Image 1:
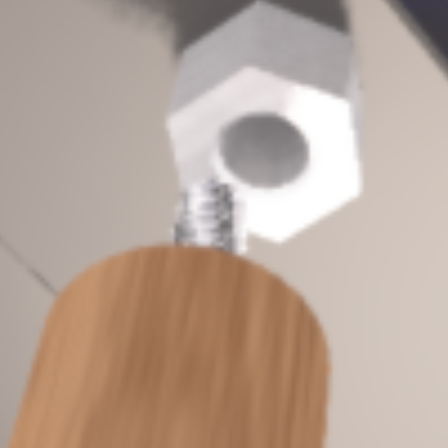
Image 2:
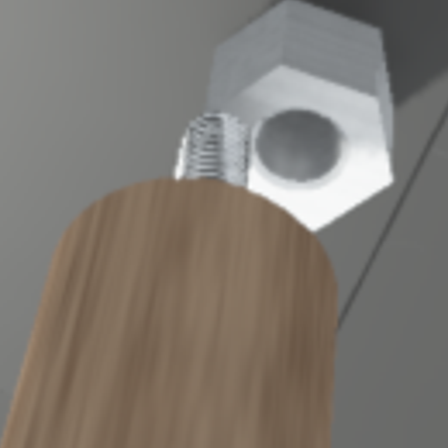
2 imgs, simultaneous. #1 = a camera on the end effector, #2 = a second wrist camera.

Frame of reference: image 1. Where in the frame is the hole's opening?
(264, 155)

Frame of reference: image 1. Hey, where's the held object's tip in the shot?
(214, 207)

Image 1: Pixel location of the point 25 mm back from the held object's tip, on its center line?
(179, 400)

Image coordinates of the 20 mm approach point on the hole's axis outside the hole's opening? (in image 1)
(243, 301)

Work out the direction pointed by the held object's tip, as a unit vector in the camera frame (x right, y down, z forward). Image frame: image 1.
[0.01, -0.57, 0.83]

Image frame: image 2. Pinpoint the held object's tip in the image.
(219, 140)

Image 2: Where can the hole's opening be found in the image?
(298, 150)

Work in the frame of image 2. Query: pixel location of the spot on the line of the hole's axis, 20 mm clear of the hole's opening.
(284, 299)

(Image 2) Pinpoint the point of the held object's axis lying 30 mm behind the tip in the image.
(180, 378)

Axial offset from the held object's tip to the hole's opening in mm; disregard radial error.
0.1 mm

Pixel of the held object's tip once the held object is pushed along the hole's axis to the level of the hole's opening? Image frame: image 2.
(219, 139)

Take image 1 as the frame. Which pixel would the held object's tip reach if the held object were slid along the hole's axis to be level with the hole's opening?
(214, 206)

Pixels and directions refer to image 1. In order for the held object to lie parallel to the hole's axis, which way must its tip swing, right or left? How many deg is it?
0.0°
